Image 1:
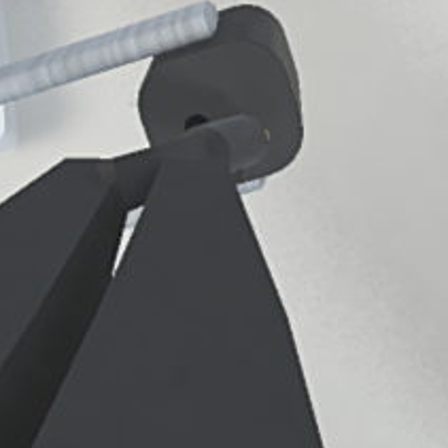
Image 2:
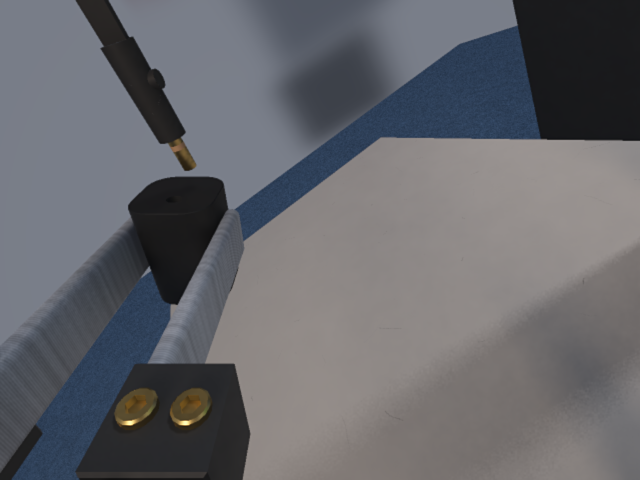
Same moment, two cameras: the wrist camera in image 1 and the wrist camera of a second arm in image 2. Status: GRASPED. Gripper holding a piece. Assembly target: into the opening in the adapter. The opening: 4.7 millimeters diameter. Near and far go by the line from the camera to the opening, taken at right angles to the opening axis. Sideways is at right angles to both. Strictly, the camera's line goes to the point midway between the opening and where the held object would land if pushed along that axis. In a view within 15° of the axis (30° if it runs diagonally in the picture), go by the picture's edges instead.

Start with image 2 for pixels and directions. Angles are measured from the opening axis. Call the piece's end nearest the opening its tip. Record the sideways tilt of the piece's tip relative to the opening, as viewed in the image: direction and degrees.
Right, 17°
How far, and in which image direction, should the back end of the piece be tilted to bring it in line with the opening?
17° to the right
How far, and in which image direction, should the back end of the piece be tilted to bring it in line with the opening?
17° to the right
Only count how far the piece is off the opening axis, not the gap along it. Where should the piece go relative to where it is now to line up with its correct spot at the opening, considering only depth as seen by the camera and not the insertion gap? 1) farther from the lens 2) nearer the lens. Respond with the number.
2
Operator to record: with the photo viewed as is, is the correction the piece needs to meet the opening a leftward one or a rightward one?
Leftward
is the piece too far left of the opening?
no
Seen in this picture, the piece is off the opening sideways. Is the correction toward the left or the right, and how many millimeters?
Toward the left, 6.9 mm
